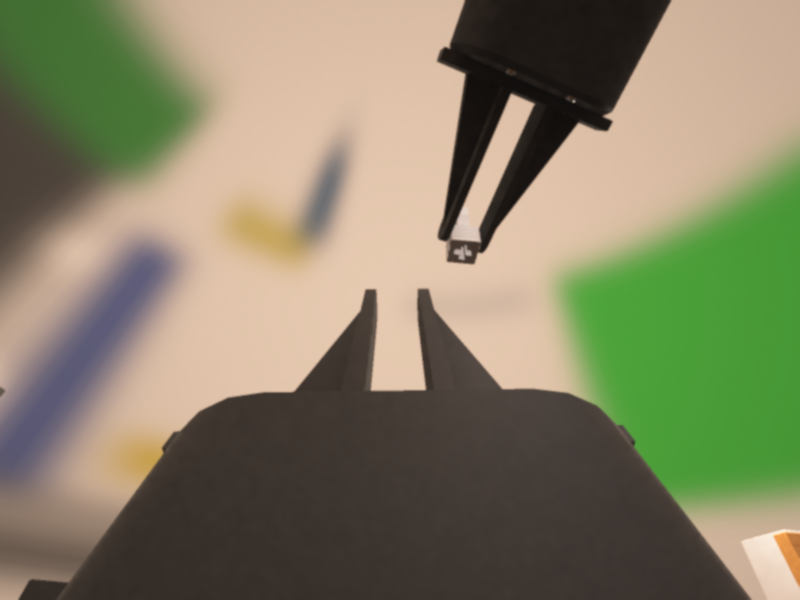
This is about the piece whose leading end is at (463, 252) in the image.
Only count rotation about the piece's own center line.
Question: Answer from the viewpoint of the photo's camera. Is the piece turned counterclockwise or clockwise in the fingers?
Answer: counterclockwise
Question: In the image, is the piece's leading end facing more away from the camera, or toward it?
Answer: toward
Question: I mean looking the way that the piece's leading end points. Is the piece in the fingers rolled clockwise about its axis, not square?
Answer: yes
